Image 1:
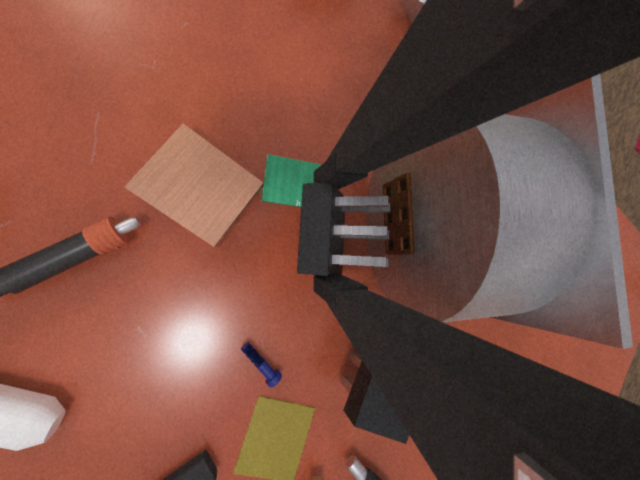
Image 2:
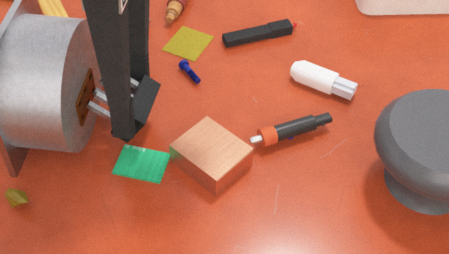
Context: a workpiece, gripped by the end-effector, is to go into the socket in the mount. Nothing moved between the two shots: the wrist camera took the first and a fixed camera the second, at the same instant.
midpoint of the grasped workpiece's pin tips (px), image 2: (98, 86)
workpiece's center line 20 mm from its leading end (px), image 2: (125, 102)
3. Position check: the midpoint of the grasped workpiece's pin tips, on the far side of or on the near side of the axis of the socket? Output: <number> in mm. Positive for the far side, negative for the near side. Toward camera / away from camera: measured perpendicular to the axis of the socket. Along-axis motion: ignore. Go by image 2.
3
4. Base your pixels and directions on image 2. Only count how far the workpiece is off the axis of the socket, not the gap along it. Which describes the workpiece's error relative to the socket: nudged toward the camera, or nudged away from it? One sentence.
It's nudged away from the camera.
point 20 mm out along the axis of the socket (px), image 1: (352, 215)
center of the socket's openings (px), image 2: (87, 97)
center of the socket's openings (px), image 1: (395, 216)
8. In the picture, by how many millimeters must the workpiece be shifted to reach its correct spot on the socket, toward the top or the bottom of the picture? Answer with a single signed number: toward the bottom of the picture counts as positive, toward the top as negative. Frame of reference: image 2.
+8 mm
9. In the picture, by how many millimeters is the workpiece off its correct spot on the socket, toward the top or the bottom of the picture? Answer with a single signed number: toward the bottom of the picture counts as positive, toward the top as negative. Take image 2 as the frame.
-8 mm
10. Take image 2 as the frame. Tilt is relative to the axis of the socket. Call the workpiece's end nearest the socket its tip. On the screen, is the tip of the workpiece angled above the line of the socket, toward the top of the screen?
Yes
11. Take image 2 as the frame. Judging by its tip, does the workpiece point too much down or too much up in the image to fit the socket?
up
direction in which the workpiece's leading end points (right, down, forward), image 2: [-0.81, -0.50, -0.31]
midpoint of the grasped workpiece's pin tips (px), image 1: (388, 233)
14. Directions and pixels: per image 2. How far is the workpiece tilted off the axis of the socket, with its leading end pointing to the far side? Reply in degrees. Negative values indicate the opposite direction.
-22
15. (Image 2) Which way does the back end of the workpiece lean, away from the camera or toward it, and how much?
Away from the camera, 22 degrees.
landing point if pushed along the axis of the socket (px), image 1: (400, 233)
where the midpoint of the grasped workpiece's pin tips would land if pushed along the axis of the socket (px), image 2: (89, 85)
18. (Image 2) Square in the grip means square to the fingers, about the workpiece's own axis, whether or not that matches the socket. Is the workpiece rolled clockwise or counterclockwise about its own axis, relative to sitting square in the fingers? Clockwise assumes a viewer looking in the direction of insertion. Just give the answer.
counterclockwise
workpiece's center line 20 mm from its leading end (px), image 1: (341, 232)
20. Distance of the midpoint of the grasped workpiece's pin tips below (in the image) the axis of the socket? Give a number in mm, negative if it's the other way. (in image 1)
7
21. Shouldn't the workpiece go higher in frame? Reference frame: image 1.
Yes
